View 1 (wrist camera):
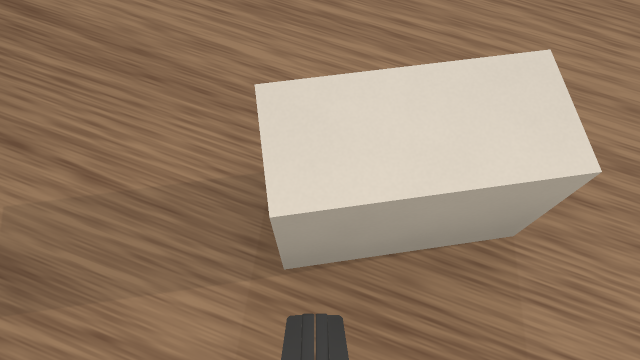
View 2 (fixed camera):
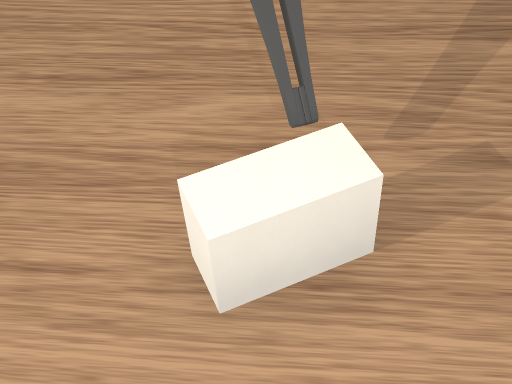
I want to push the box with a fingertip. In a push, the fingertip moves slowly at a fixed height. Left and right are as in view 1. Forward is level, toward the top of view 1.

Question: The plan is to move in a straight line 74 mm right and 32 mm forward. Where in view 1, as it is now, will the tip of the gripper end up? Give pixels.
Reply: [625, 185]

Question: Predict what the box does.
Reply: It slides along with almost no turn.
